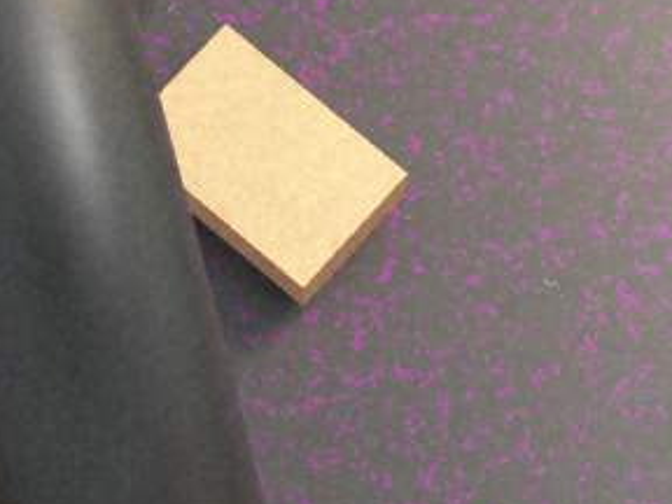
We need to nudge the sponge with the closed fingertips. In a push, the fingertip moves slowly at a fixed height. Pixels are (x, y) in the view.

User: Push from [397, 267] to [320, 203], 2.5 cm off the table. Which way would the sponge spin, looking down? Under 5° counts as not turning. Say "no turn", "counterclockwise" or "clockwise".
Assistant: no turn

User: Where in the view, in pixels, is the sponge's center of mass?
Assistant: [264, 165]

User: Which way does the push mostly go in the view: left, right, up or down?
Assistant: left
